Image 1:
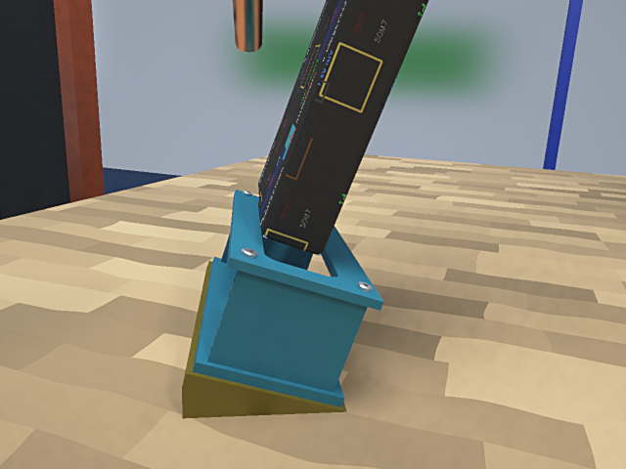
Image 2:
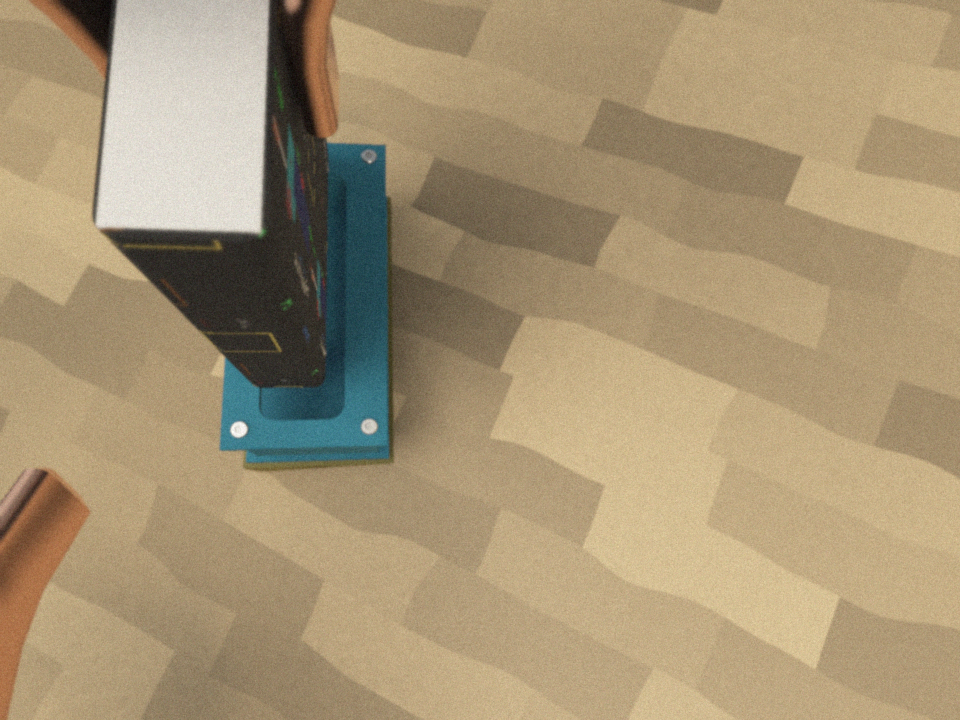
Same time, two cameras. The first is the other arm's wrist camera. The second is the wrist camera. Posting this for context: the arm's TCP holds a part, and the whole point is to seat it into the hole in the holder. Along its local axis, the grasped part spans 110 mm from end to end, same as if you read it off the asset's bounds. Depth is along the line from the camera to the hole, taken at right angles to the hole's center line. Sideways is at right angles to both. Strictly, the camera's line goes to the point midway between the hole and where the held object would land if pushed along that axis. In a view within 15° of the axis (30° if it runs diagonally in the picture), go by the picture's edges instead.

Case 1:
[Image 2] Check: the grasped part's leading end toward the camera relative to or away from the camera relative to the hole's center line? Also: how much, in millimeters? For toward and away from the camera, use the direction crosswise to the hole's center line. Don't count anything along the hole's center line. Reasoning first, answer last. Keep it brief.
Image 2: leading end at (291, 261), hole at (305, 289)
Image 1: leading end at (284, 214), hole at (291, 233)
Let g be the gap along the axis, d the offset away from image 2's camera, and s the offset to the right in image 2
s ≈ -1.0 mm
In image 2 it looks 9.4 mm out along the axis: 0.38 g + 0.93 d + 0.01 s = 9.4
In image 1 it looks 6.1 mm out along the axis: 0.97 g + 0.2 d + 0.11 s = 6.1
Solving: g = 4.7 mm, d = 8.2 mm
So: Away, 8.2 mm
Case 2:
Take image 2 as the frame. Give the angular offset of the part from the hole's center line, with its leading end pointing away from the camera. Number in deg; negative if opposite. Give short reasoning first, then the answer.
If it were straight, the part would be seen about 25° from end-on
It's seen about 22° from end-on
Its rear end leans 25 - 22 = 3° toward the camera, so its leading end points away from the camera
So: 3
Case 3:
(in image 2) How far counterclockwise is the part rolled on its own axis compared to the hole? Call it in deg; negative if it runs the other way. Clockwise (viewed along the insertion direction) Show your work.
Across its leading end, its midline runs from (257, 260) to (324, 262)
Matched to the hole, that would run from (257, 260) to (324, 262)
So it's rolled about 0°
So: 0
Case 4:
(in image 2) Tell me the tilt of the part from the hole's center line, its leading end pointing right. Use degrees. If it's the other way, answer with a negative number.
-1
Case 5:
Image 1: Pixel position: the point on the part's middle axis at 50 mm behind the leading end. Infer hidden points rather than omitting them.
(333, 90)
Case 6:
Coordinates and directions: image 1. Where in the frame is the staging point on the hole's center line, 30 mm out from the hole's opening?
(317, 158)
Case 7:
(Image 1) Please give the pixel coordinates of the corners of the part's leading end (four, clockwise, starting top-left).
(259, 184), (299, 198), (320, 256), (262, 237)
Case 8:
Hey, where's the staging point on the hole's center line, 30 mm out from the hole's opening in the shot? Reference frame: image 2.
(290, 249)
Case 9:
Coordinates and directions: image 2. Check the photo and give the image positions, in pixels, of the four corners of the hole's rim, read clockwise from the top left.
(269, 171), (346, 173), (344, 419), (258, 421)
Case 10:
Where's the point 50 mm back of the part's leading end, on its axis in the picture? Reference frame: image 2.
(265, 182)
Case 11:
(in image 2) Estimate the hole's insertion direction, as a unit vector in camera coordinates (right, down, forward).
[-0.13, 0.25, 0.96]
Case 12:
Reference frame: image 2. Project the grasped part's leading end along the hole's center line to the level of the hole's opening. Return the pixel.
(293, 267)
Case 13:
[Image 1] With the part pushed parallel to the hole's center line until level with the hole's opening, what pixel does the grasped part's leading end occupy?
(280, 225)
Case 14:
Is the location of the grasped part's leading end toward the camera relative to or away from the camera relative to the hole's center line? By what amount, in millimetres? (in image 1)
Away, 6.7 mm
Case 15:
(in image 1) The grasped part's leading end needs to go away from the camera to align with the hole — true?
No
